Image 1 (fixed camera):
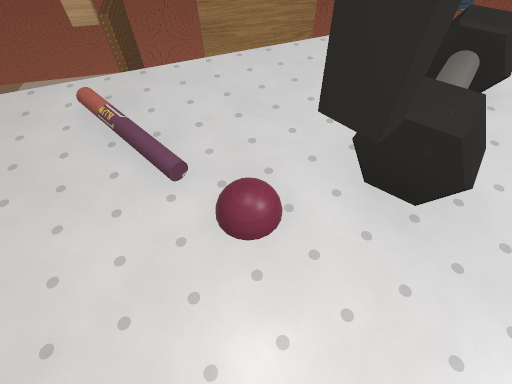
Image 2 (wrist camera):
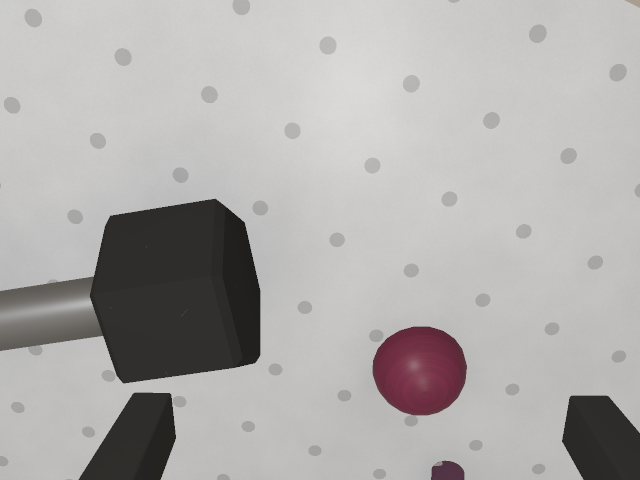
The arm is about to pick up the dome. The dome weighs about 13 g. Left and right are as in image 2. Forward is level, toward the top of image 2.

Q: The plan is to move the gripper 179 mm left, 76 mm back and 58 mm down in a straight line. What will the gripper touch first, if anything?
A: Nothing
